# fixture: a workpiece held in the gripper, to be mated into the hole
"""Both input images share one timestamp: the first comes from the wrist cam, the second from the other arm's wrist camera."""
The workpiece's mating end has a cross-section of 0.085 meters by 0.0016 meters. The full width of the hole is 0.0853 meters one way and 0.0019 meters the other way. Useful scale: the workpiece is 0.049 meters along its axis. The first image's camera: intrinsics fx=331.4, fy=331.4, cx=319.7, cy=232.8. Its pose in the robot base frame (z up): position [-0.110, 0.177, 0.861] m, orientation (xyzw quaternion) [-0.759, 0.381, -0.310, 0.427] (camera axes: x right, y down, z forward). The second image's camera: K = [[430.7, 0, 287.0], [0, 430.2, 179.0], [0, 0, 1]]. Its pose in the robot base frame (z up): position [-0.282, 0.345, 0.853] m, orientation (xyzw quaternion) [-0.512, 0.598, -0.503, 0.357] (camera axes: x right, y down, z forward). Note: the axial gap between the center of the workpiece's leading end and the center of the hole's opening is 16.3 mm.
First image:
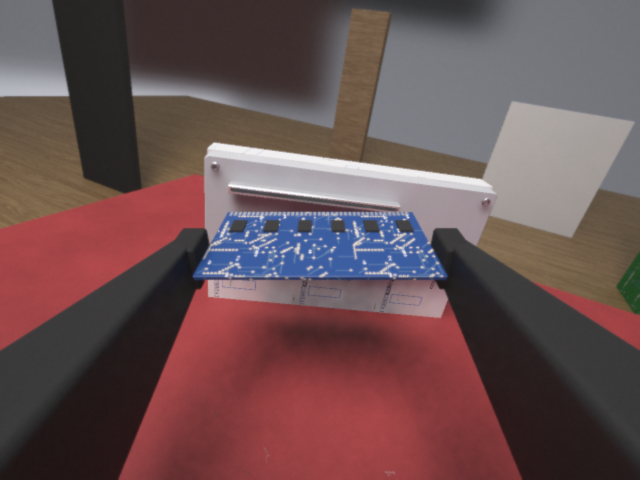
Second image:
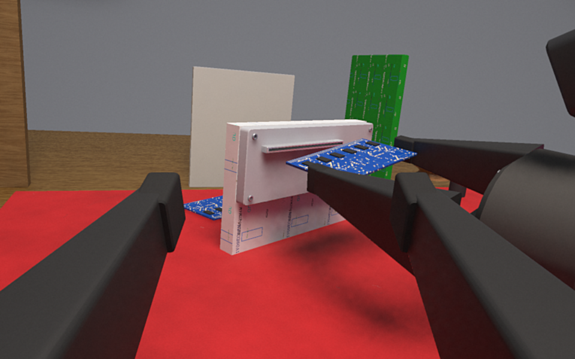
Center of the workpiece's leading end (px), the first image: (320, 213)
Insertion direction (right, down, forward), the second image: [-0.72, -0.23, 0.65]
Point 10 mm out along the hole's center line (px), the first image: (316, 207)
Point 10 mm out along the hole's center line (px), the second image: (319, 148)
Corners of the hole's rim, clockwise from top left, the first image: (234, 188), (394, 208), (393, 211), (234, 191)
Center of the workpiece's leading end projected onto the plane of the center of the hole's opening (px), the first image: (318, 200)
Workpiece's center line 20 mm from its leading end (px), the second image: (348, 156)

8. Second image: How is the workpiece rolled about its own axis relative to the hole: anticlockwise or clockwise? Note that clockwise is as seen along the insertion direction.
Anticlockwise
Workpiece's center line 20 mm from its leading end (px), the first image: (320, 235)
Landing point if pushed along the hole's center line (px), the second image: (310, 146)
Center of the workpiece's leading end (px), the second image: (327, 150)
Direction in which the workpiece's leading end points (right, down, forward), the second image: [-0.70, -0.28, 0.66]
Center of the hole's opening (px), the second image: (309, 146)

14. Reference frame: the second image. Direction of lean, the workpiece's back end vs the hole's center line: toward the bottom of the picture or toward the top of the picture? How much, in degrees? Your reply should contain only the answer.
Down, 3°

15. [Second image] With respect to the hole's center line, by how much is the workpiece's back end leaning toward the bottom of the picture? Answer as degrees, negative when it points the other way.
3

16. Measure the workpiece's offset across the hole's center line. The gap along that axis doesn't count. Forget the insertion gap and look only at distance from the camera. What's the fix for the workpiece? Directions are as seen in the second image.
Move it toward the camera.

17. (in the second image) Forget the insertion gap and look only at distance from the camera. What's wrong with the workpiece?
Too far from the camera.
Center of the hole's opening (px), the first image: (316, 200)
